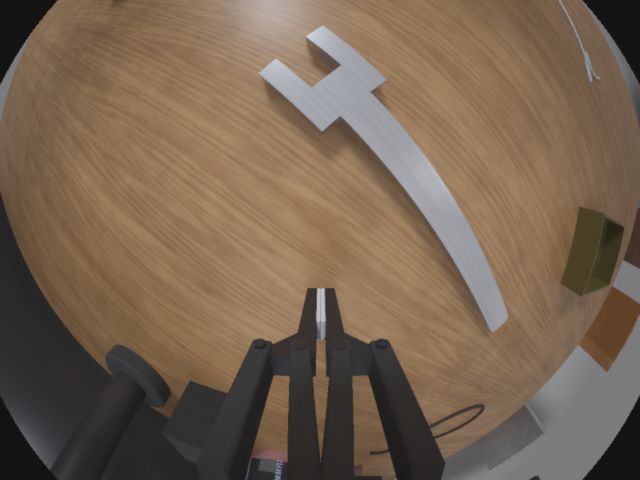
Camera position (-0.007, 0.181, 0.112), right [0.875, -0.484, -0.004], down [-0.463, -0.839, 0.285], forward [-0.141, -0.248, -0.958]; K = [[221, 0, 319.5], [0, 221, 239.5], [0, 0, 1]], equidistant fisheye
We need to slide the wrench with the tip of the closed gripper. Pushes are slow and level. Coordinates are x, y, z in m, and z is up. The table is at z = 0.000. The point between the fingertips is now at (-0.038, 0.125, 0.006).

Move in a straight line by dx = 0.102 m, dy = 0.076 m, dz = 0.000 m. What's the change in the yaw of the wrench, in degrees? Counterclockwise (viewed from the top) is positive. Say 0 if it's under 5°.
-24

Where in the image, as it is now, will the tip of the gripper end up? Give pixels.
(422, 86)

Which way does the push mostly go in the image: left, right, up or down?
up

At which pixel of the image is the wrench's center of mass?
(430, 198)

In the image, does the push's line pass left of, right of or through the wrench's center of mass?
Left of it

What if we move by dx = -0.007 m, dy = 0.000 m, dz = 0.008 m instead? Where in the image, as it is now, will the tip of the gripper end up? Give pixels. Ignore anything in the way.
(309, 309)
